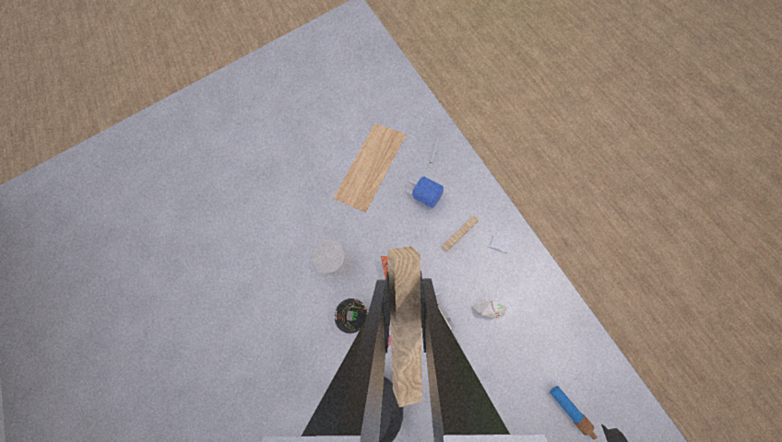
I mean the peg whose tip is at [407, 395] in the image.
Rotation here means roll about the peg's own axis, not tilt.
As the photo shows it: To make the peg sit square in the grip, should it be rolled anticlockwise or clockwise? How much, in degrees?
Clockwise, 17°
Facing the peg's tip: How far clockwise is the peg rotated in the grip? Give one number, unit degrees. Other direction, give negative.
17
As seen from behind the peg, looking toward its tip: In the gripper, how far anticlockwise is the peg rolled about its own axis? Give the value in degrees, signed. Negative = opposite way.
17
